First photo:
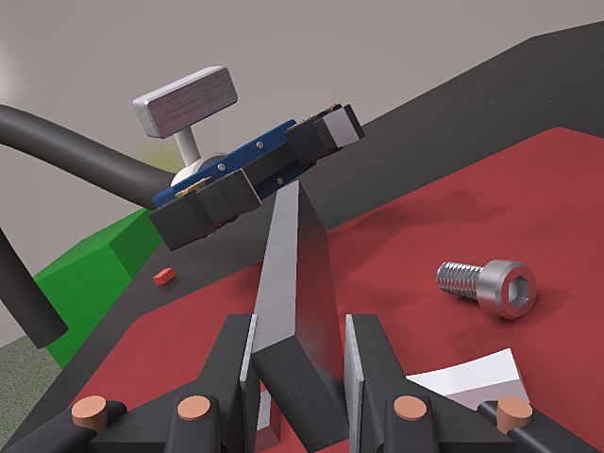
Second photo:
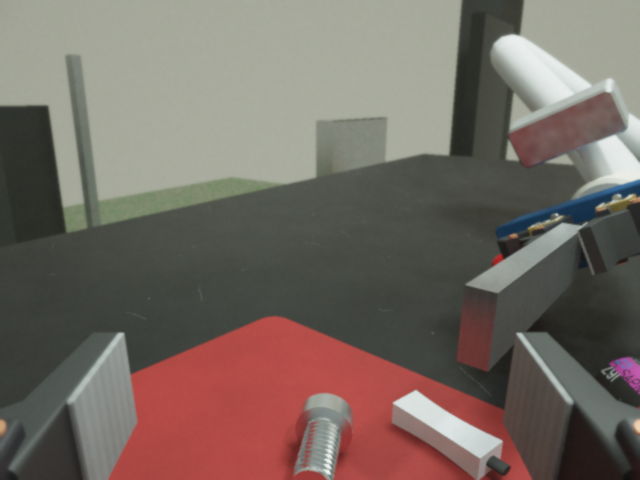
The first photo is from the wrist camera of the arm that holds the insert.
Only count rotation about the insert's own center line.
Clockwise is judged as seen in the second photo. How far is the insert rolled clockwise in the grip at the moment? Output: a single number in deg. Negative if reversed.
27.1
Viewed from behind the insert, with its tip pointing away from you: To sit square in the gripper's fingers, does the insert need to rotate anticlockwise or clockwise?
Clockwise
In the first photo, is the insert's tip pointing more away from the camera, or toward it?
Away
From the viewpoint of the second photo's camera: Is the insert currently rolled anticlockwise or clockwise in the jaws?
Clockwise
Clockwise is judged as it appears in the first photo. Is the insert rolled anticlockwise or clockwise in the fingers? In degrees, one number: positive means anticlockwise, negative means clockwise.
27.1
